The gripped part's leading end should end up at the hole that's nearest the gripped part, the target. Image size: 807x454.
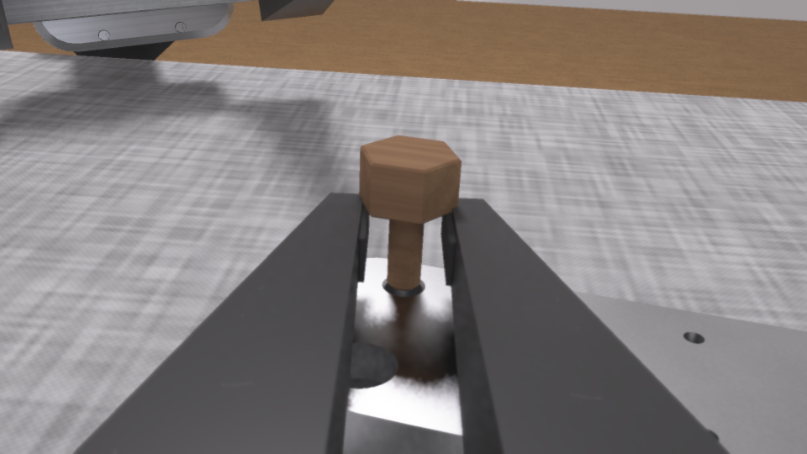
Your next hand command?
It's lined up and straight, so slide it straight in.
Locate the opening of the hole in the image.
(403, 285)
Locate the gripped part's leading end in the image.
(403, 284)
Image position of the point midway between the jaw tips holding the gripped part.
(405, 212)
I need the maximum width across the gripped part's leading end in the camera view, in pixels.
23
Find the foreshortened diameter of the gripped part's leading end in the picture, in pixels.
12
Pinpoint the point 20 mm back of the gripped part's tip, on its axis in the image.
(407, 200)
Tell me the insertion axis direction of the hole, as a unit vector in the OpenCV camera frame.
[-0.05, 0.90, 0.44]
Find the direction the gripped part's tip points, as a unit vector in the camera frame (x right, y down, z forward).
[-0.04, 0.90, 0.44]
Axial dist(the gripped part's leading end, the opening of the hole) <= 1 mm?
Yes
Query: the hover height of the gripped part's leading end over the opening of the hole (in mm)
0.2
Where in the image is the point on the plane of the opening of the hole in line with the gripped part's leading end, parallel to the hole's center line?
(403, 285)
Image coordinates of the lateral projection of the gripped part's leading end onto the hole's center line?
(403, 284)
